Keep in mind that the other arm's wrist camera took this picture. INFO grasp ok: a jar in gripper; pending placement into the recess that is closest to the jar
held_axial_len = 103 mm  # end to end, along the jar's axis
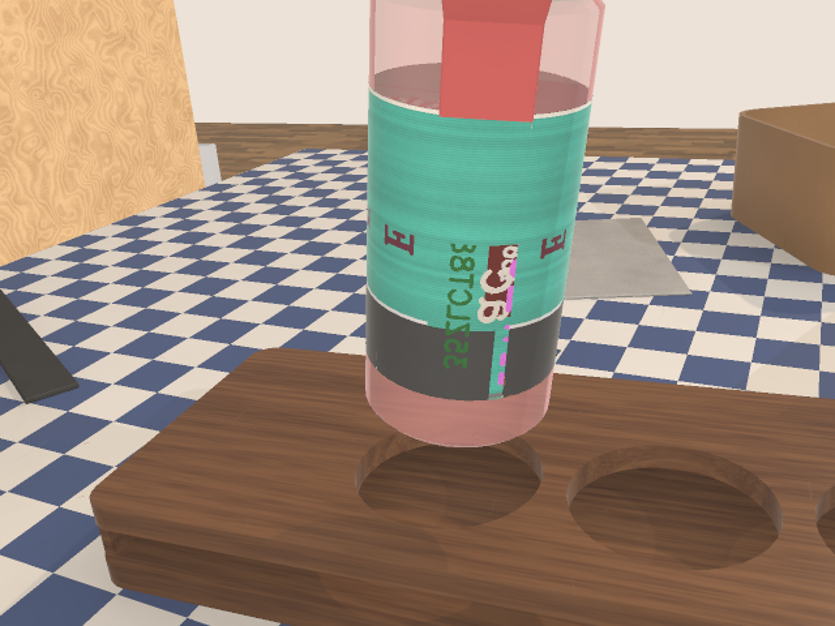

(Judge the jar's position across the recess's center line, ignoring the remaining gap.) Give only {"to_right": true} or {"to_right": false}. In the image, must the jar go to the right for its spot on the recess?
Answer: {"to_right": false}
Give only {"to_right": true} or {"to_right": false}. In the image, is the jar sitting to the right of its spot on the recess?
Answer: {"to_right": true}
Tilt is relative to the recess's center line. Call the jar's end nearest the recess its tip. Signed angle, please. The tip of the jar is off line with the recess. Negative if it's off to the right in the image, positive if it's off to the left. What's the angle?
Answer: 6°
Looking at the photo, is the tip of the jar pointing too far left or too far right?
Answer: It's pointing too far left.
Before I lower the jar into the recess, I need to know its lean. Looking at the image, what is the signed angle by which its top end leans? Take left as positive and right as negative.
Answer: -6°
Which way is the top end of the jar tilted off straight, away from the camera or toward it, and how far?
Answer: Toward the camera, 6 degrees
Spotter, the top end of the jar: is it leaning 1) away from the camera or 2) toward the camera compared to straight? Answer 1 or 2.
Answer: 2
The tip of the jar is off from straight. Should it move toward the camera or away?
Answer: toward
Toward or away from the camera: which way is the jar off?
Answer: Toward the camera
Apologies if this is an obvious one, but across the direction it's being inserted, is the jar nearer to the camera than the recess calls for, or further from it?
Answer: nearer
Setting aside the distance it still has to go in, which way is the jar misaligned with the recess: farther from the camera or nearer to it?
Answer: Nearer
